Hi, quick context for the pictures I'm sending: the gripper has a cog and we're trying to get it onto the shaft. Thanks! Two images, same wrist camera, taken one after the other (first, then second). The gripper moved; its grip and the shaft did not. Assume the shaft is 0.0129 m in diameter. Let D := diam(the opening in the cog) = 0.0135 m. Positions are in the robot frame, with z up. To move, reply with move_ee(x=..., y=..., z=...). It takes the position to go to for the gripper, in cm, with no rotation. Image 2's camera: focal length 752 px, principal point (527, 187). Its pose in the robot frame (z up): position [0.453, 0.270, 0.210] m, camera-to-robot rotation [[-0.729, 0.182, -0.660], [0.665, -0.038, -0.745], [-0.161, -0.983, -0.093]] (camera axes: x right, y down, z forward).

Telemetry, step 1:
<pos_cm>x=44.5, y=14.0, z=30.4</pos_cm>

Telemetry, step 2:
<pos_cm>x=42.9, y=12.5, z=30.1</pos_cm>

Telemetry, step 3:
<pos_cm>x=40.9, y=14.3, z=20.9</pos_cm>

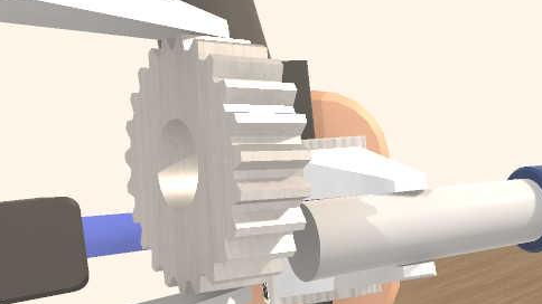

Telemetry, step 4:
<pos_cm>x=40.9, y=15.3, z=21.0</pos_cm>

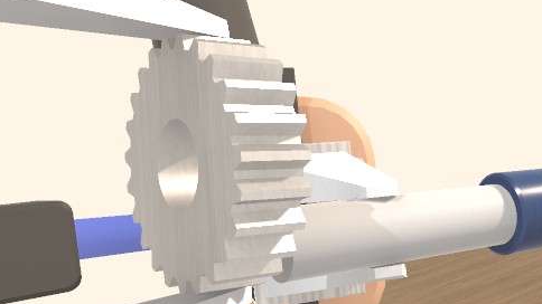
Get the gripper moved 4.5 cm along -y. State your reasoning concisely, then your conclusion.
Now at x=40.9, y=15.3, z=21.0
Move by x=0.0, y=-4.5, z=0.0
x: 40.9 + 0.0 = 40.9
y: 15.3 - 4.5 = 10.8
z: 21.0 + 0.0 = 21.0
Answer: move_ee(x=40.9, y=10.8, z=21.0)
